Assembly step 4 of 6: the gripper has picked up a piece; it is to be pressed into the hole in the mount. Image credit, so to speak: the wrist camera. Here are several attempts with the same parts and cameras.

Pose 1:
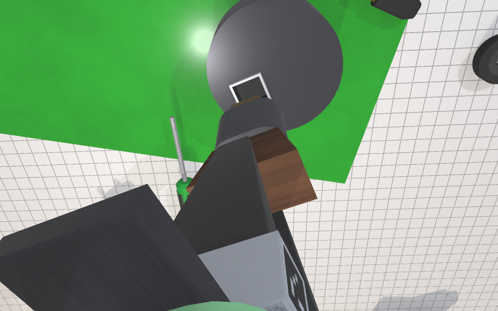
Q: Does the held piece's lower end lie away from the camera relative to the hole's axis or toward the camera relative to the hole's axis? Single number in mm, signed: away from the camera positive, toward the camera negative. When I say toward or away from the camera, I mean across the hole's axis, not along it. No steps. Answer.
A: 0.0
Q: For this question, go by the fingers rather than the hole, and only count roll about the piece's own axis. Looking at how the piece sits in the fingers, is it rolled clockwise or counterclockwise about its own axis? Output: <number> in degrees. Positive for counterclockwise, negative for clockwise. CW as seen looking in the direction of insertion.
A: 0
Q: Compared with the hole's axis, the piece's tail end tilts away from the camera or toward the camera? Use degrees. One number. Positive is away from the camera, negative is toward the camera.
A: 0

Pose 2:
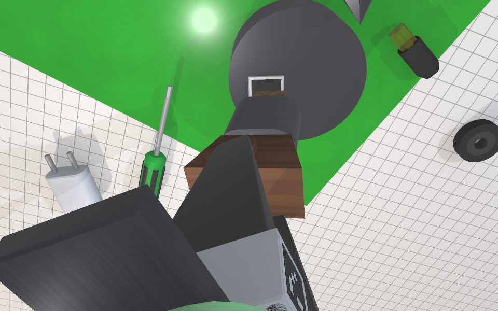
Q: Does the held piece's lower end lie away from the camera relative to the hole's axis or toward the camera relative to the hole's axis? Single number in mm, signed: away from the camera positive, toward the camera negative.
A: -2.5
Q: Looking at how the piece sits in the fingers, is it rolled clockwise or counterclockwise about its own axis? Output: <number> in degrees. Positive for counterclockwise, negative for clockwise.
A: -16
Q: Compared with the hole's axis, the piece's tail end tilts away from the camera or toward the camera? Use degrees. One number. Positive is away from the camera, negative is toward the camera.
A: +2

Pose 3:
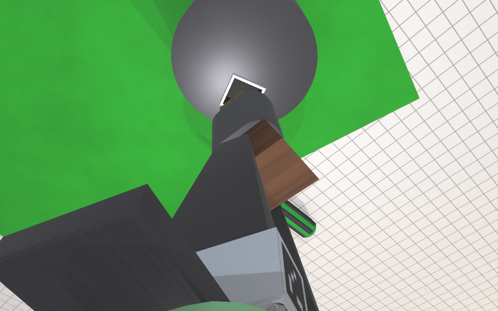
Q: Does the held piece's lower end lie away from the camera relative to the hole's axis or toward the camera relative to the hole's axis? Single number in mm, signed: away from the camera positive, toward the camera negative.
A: +0.2
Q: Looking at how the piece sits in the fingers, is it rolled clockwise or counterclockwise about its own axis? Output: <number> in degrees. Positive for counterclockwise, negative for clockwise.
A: +16
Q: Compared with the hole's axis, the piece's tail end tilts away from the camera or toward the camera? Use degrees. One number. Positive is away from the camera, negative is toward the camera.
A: 0

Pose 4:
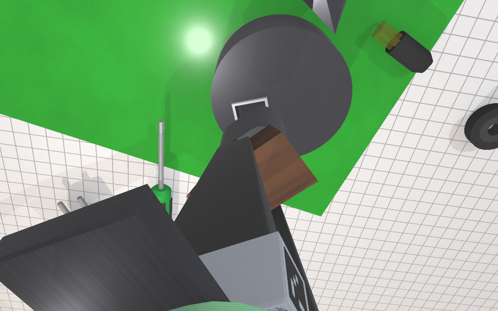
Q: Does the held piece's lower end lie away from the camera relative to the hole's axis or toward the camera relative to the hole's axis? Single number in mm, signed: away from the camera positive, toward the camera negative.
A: +0.4
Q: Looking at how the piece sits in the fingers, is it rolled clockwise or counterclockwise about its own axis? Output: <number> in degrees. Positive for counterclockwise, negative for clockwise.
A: +13
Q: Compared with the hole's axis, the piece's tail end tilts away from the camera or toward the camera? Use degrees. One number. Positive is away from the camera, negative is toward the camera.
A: -8

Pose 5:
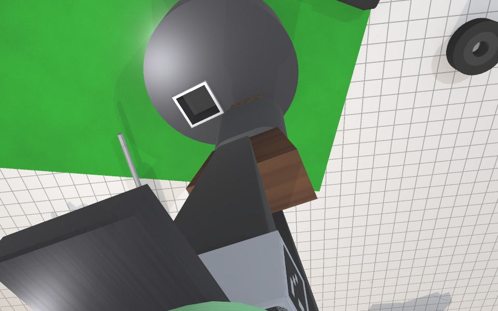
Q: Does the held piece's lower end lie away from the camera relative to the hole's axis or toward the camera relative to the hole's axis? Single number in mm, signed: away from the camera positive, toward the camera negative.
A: +2.5
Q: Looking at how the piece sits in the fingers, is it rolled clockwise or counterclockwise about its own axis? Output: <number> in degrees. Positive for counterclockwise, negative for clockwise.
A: 0
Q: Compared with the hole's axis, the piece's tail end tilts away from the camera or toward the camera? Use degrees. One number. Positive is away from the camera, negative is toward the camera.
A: 0

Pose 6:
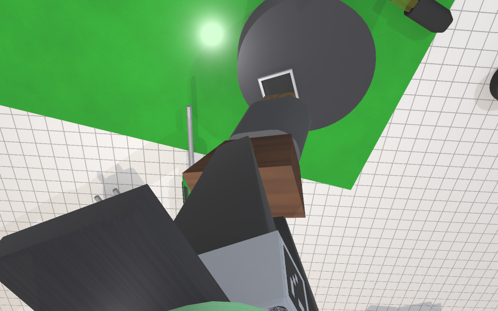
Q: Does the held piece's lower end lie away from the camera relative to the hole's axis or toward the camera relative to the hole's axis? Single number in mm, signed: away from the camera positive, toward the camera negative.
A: -0.3
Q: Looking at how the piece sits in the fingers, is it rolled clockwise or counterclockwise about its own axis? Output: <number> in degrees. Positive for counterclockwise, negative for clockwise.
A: -6

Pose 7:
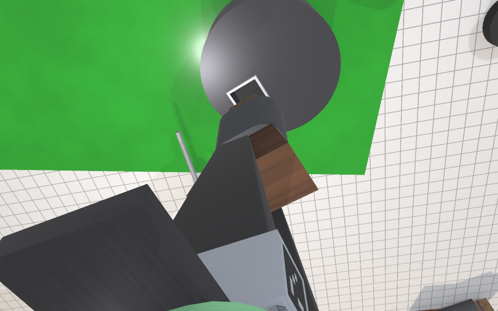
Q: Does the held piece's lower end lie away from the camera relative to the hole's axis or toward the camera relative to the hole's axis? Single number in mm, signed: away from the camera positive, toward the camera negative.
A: -0.1
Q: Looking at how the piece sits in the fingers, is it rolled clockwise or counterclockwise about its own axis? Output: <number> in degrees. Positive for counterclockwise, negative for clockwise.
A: +9
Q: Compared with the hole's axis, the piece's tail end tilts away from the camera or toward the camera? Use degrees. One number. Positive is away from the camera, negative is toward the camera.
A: 0
